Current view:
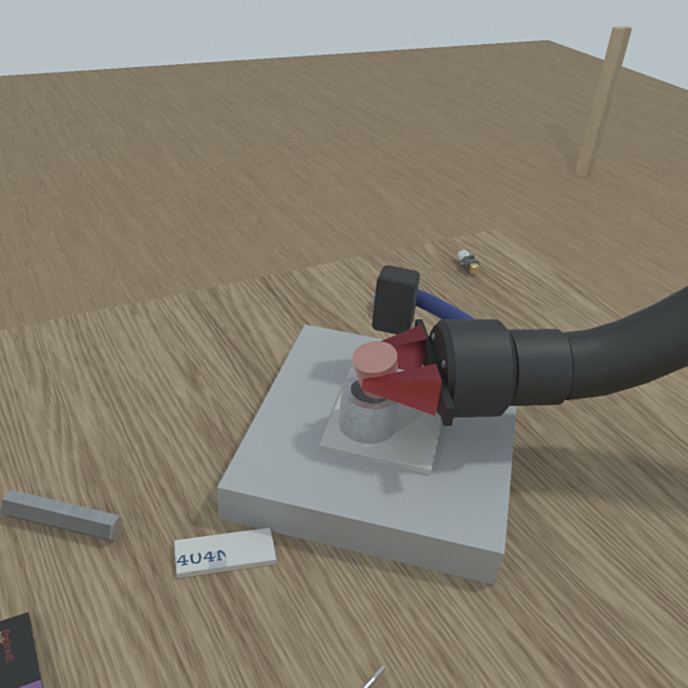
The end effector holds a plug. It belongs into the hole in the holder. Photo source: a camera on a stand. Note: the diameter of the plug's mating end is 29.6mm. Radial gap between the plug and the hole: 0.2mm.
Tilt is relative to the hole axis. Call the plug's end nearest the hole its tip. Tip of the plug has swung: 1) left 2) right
2

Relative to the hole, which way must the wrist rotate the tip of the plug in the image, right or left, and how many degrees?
Left, 10 degrees

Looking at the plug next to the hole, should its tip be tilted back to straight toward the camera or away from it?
Its tip should be tilted back toward the camera.

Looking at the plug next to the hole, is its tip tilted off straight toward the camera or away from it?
Its tip is tilted off away from the camera.
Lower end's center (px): (378, 385)
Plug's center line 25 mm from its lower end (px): (375, 361)
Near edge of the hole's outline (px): (369, 403)
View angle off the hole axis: 52 degrees
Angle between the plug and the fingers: 102 degrees
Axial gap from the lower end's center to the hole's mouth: 4.8 mm
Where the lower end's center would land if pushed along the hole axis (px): (378, 391)
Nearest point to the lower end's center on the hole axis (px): (371, 385)
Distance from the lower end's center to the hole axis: 5.2 mm
